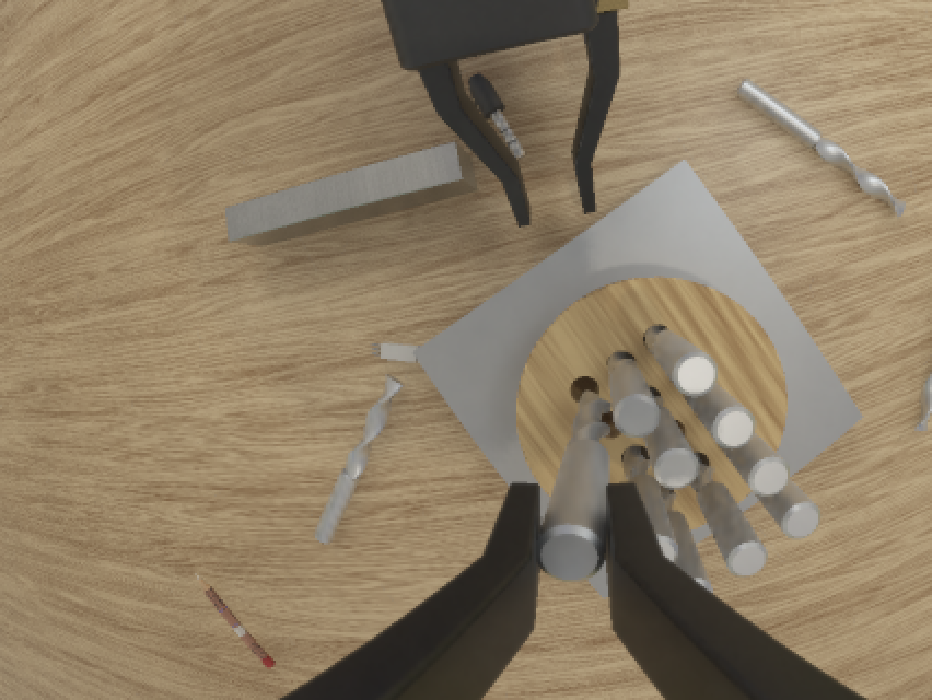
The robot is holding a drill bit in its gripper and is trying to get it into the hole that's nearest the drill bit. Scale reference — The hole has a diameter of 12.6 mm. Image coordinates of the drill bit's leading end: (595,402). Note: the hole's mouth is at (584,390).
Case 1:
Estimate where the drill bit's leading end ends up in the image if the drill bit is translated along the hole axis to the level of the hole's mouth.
(595,389)

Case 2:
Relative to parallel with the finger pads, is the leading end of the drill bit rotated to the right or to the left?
Right

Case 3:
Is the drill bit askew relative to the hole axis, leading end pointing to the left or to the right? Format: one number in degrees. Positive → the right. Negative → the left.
2

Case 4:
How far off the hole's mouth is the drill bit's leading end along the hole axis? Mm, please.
Can't tell exactly when looking along the axis: probably 15 to 40 mm. A look from the side would help.

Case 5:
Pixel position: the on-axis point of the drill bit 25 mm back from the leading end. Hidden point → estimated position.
(593,419)

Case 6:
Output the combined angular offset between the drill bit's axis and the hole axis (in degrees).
2 degrees
